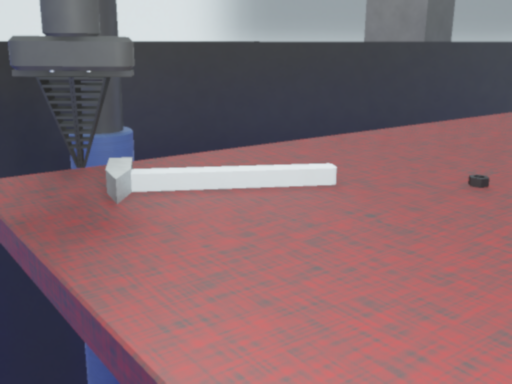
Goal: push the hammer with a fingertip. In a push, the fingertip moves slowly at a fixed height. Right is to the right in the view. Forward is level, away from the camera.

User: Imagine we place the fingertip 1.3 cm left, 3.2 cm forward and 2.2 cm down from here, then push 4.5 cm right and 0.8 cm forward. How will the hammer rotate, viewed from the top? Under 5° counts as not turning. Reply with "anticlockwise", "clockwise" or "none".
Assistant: clockwise
